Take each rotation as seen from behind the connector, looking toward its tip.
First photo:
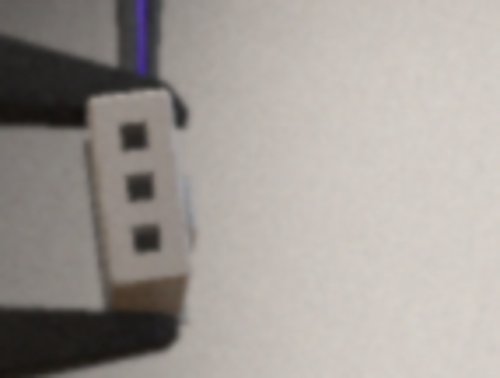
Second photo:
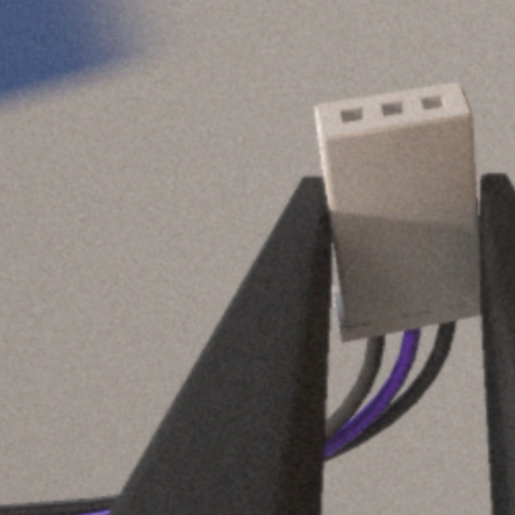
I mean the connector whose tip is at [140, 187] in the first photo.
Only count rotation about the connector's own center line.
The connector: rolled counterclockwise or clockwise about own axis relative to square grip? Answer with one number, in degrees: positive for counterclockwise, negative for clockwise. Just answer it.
-9.1
